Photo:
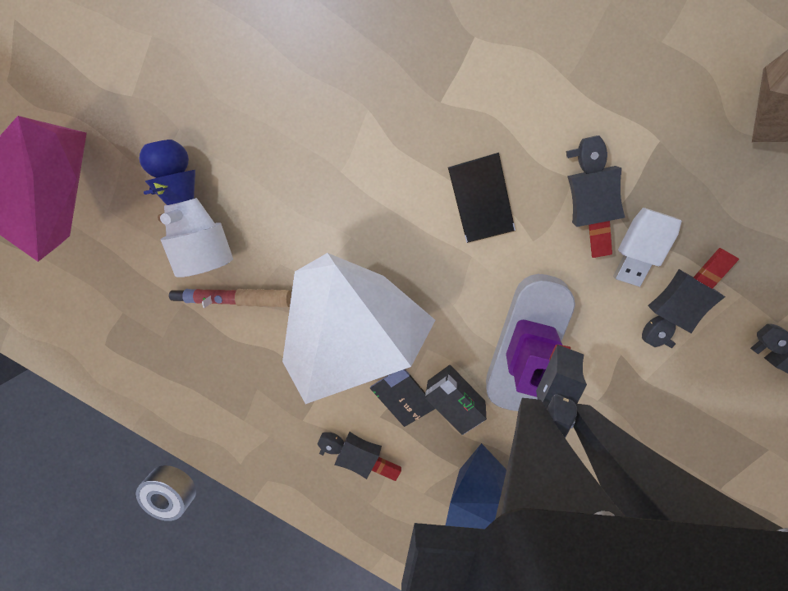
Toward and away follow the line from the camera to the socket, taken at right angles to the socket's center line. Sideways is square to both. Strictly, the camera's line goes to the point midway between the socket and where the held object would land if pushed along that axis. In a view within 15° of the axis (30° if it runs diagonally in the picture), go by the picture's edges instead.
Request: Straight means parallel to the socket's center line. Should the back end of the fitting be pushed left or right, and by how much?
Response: Right, 9°

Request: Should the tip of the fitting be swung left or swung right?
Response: It should be swung left.

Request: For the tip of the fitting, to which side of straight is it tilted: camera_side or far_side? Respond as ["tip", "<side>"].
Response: ["tip", "far_side"]

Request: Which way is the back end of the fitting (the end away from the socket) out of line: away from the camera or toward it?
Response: Toward it

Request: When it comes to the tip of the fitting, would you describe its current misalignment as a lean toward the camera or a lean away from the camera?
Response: Away

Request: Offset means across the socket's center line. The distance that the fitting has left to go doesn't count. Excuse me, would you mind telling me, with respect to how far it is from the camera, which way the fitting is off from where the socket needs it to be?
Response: Too near the camera

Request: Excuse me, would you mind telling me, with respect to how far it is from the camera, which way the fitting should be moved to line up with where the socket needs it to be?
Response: Farther from the camera

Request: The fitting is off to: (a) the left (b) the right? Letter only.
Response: b

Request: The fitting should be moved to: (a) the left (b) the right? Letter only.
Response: a
